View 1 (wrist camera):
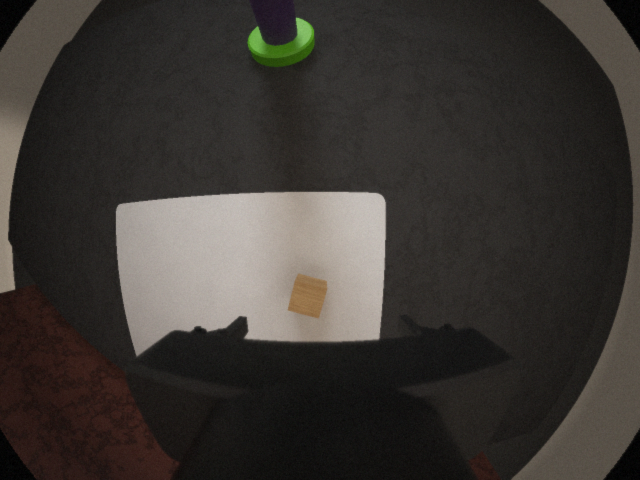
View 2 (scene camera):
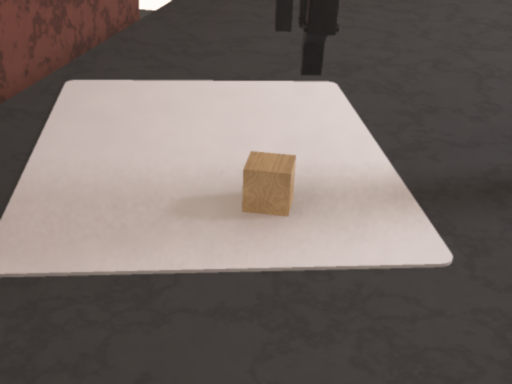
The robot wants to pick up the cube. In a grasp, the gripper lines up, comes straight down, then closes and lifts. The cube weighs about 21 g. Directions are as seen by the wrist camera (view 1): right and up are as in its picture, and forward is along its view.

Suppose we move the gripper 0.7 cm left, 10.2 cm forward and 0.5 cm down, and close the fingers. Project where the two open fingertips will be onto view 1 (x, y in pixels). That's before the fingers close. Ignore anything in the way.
(270, 295) and (361, 294)

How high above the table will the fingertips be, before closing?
1.5 cm

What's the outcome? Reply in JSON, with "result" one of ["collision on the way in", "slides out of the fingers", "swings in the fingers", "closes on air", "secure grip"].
{"result": "secure grip"}

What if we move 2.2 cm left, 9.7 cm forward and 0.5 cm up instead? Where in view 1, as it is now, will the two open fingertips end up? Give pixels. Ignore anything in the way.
(255, 287) and (348, 287)

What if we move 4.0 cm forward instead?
(262, 307) and (382, 306)

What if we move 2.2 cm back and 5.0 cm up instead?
(231, 251) and (415, 249)

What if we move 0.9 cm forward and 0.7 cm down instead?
(252, 328) and (393, 327)
